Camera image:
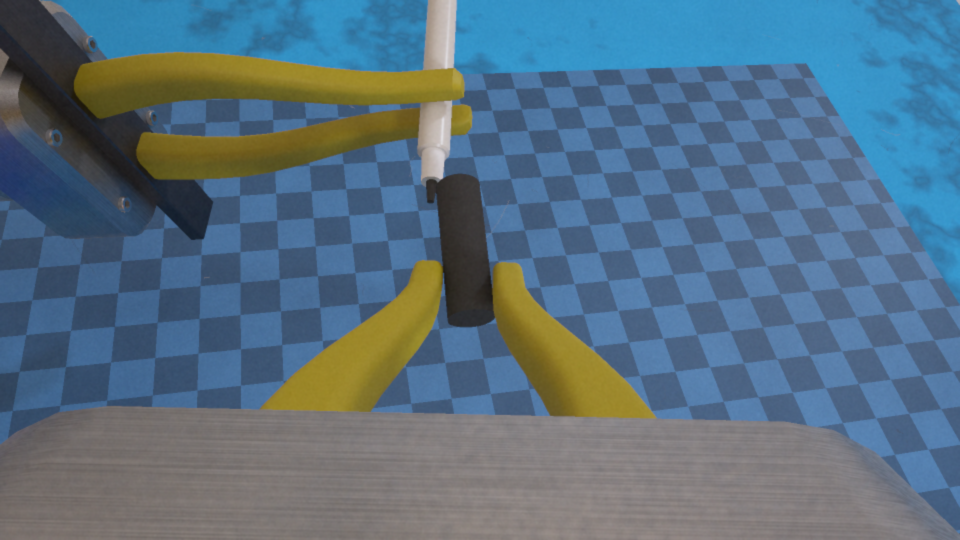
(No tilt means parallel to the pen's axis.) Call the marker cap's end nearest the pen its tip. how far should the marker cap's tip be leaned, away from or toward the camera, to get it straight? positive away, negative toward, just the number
+1.6°
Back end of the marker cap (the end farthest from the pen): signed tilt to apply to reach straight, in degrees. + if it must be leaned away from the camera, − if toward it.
-1.6°
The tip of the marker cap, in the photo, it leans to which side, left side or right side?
left
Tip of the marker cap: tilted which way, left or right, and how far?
7.0° to the left
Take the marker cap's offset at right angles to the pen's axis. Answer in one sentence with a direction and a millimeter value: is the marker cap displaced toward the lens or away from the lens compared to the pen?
It is displaced 16 mm toward the lens.
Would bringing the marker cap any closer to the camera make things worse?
Yes
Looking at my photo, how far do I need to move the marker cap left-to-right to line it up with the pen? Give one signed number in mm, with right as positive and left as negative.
-7 mm
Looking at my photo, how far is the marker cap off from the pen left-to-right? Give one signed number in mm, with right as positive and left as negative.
+7 mm
